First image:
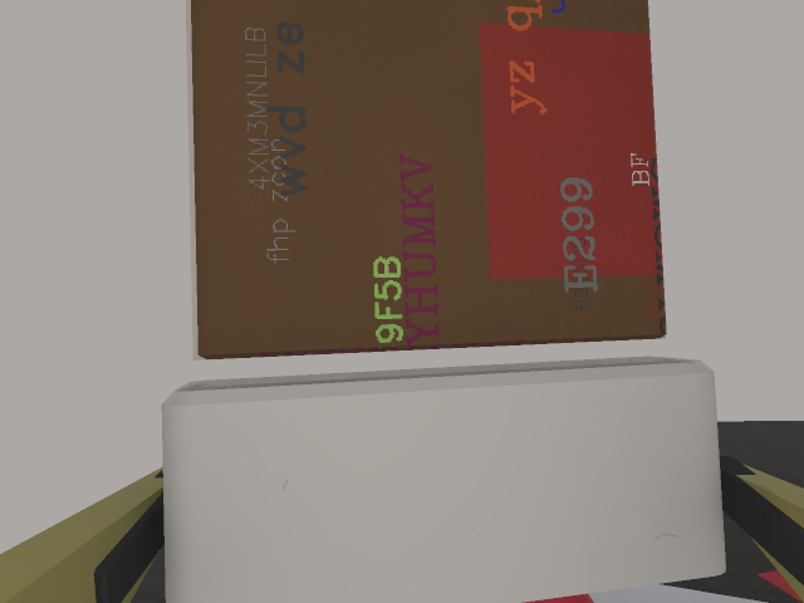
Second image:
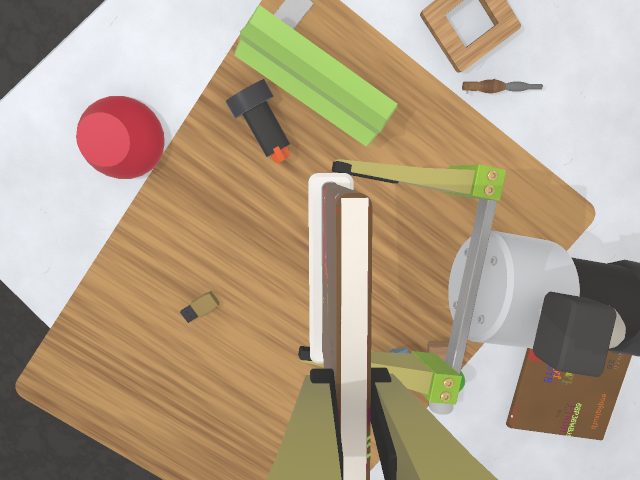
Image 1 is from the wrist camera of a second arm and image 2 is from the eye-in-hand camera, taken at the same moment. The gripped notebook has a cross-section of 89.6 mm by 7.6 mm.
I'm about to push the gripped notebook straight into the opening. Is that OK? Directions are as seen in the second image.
Yes. It's lined up and straight, so push it straight in.

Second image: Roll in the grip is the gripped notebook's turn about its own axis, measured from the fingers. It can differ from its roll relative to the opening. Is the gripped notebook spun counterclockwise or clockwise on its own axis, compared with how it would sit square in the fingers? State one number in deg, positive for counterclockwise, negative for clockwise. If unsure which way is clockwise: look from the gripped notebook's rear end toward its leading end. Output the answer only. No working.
0
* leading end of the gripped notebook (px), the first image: (446, 347)
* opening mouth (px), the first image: (448, 370)
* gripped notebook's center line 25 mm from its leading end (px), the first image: (441, 215)
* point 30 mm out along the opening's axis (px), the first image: (441, 211)
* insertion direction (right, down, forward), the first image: [0.04, 1.00, -0.04]
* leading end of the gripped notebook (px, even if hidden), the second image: (330, 273)
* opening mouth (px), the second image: (330, 272)
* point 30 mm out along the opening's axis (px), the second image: (332, 286)
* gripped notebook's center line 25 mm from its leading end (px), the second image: (332, 285)
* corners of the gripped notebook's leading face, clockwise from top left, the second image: (324, 185), (336, 185), (336, 358), (324, 358)
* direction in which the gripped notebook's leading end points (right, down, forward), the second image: [-0.03, -0.13, 0.99]
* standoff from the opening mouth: 4.3 mm
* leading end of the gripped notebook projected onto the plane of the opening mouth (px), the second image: (329, 272)
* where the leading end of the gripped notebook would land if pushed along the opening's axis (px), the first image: (447, 370)
